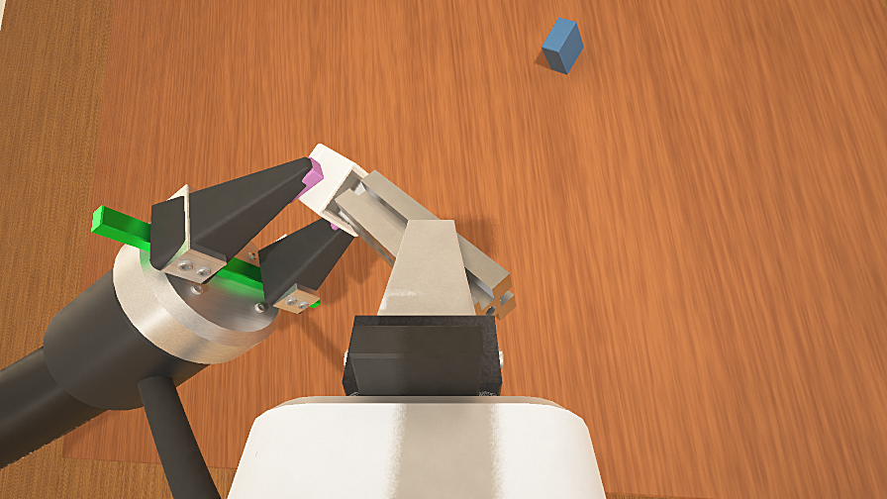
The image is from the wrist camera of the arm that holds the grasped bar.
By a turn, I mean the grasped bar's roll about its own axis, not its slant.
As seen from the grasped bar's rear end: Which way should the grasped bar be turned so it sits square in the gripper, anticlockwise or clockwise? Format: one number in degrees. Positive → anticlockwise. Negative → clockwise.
-17
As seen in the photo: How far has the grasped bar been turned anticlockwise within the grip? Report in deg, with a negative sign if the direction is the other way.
17
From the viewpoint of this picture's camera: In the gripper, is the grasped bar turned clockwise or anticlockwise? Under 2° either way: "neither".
anticlockwise
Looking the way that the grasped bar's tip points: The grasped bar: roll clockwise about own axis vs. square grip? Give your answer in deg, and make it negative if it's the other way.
-17
